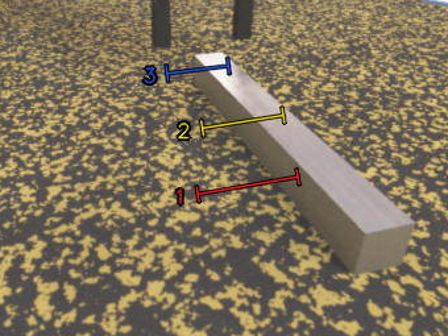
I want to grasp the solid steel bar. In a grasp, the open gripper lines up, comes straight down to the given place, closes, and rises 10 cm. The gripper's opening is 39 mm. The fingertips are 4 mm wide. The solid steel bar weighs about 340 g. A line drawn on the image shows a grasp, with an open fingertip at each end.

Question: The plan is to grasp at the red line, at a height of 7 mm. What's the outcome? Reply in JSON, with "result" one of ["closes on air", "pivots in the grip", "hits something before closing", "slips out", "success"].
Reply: {"result": "hits something before closing"}
